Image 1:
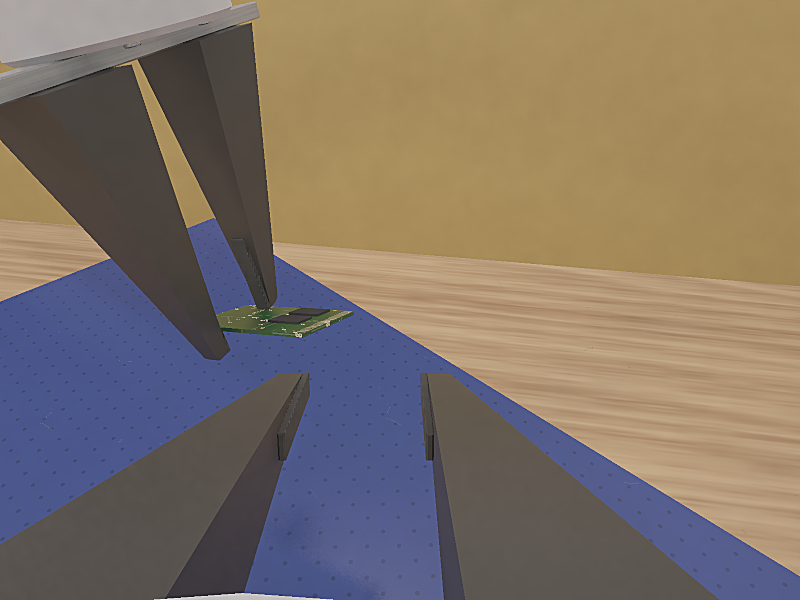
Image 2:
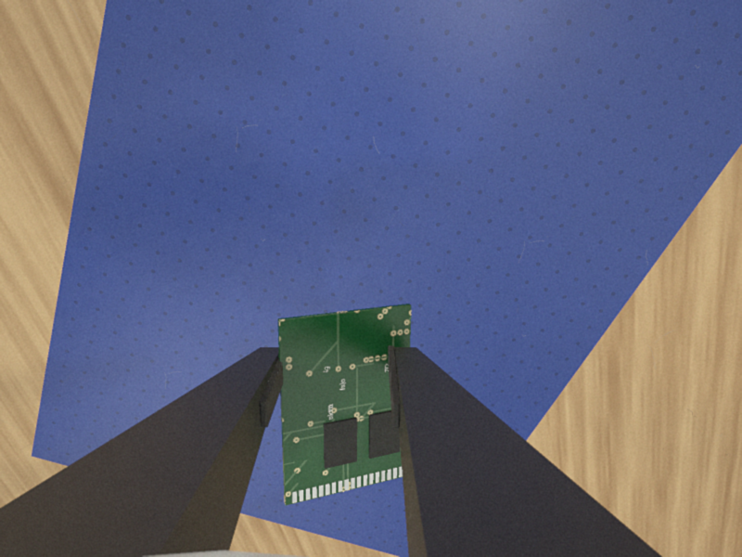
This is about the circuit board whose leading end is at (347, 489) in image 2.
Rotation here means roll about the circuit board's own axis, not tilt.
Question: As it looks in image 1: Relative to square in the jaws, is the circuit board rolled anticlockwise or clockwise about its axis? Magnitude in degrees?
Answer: 22° clockwise
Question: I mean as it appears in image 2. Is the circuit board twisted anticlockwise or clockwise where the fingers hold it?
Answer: anticlockwise
